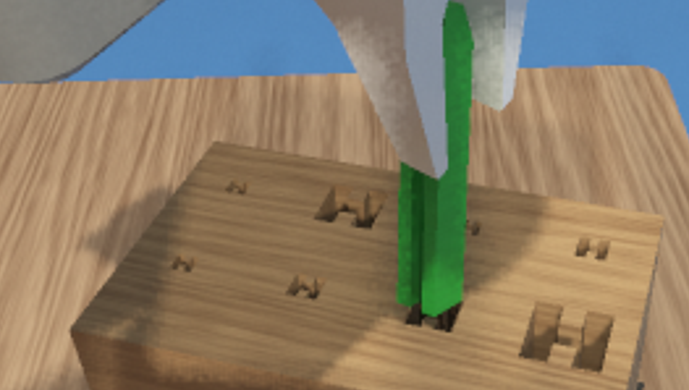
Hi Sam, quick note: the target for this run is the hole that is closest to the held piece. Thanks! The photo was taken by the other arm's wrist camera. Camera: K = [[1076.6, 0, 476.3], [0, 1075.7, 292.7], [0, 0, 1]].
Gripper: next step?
Swing the held piece's top 3.0 deg to the left and 15.4 deg toward the viewer, pivoting on its bottom. Turn it 21.2 deg anticlockwise, as seen from its top. Move the held piece 0.8 mm to the right and 0.6 mm away from the viewer. Then guide it straight in.
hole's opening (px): (434, 310)
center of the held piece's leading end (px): (429, 301)
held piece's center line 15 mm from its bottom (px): (431, 235)
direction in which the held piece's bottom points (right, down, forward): [-0.05, 0.89, 0.46]
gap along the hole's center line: 3.2 mm
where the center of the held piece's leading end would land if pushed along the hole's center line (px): (430, 312)
